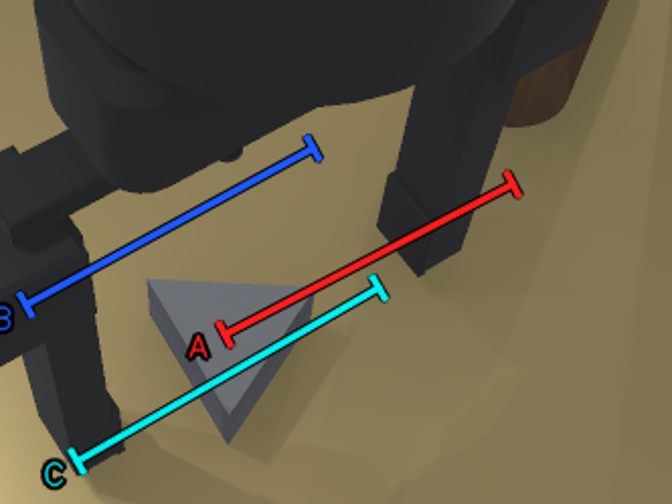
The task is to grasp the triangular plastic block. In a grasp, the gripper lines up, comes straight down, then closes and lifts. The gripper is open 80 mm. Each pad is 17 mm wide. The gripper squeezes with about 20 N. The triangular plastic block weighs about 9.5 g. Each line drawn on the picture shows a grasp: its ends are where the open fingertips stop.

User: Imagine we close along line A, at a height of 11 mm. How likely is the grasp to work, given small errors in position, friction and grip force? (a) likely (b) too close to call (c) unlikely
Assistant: c
